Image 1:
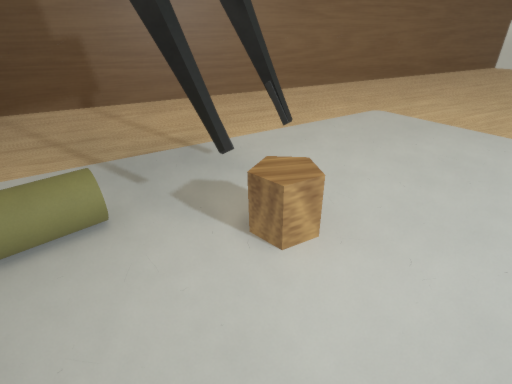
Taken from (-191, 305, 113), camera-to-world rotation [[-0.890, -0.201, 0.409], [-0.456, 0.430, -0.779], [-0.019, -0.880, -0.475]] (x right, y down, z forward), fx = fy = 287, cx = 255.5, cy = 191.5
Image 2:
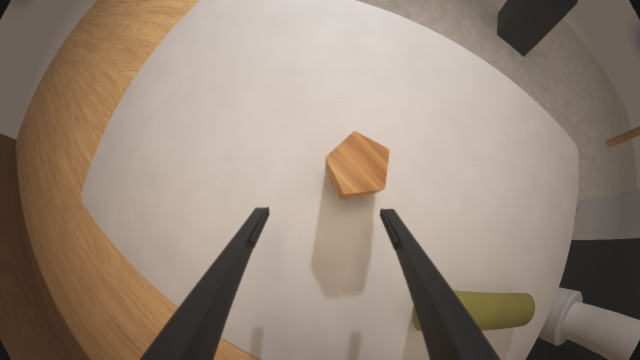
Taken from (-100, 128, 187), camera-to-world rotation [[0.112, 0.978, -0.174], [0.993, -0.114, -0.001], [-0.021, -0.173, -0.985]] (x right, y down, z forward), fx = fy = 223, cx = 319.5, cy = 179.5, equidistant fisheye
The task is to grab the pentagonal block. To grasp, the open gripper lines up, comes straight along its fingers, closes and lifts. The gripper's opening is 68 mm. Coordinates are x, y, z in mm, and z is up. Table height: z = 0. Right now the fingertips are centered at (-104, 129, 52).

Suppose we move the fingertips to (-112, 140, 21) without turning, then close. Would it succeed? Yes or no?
No

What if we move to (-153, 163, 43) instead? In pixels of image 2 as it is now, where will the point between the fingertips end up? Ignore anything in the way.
(366, 136)

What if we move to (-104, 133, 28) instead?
(330, 212)
